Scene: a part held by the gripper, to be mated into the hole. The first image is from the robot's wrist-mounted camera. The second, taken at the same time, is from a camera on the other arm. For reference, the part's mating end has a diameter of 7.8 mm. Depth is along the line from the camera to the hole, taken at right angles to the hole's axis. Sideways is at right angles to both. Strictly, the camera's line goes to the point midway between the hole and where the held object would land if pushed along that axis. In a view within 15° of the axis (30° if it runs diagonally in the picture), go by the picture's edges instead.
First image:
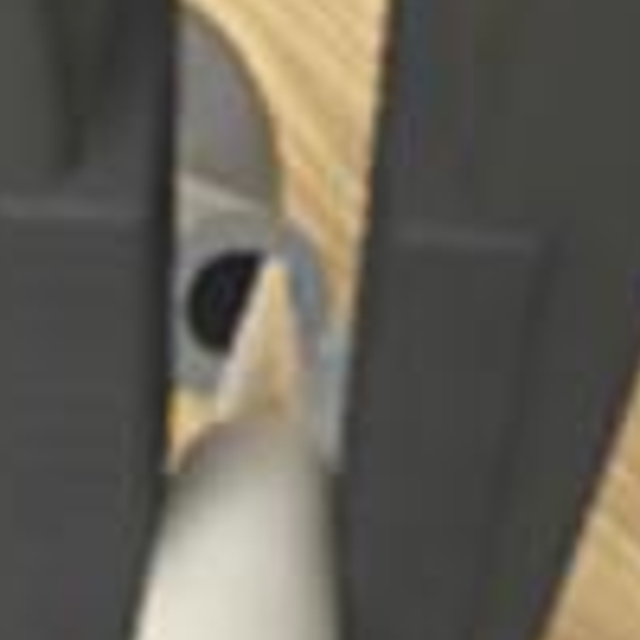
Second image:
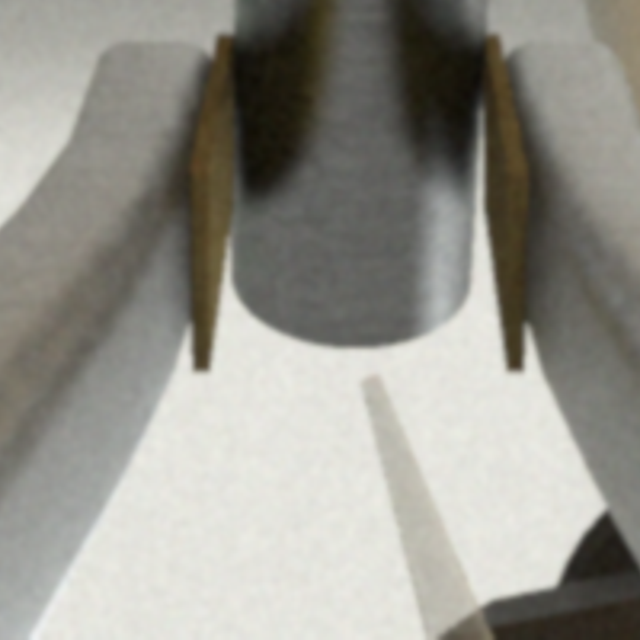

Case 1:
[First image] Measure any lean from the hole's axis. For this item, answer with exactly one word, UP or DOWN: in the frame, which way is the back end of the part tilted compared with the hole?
DOWN
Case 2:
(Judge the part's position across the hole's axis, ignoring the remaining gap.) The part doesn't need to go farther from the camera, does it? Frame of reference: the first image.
Yes, it does.
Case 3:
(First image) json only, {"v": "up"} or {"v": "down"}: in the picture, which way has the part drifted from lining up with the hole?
{"v": "up"}
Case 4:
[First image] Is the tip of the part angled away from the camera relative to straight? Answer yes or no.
yes
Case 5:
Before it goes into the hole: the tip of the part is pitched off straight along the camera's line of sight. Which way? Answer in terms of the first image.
Away from the lens
